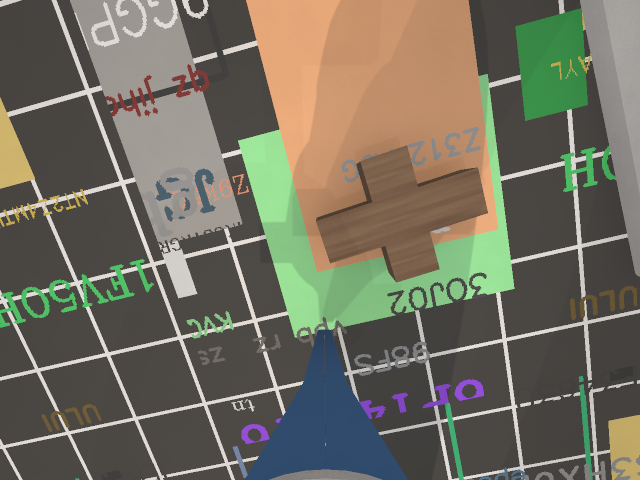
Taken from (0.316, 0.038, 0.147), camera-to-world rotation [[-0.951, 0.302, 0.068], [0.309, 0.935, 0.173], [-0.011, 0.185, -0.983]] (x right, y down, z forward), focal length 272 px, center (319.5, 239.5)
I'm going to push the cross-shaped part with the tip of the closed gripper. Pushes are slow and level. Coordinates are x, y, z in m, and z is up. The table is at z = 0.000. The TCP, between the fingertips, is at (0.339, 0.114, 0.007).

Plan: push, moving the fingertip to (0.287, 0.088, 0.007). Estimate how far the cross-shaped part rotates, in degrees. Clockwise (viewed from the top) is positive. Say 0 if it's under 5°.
-16

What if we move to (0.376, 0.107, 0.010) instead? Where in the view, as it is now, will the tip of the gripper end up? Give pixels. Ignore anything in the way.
(257, 343)

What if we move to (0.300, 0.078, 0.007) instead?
(374, 251)
